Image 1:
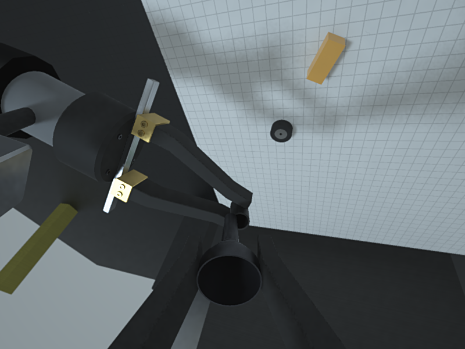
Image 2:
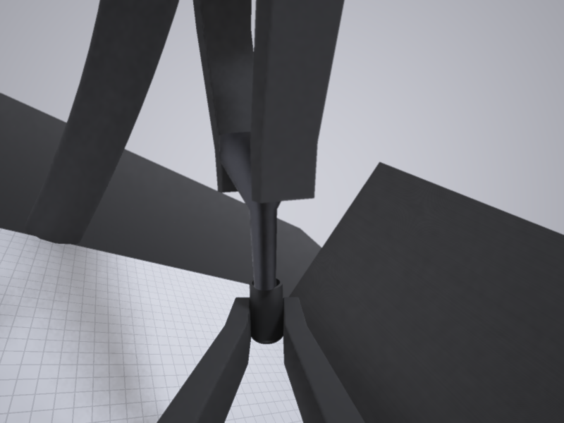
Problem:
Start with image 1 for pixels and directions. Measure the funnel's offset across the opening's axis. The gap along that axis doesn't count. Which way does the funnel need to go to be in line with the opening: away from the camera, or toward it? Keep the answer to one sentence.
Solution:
It needs to go away from the camera.

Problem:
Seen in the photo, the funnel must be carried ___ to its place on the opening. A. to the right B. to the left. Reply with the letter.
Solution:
A

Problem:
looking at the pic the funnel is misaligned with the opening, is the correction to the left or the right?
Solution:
to the right

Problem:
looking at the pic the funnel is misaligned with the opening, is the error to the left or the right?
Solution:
to the left
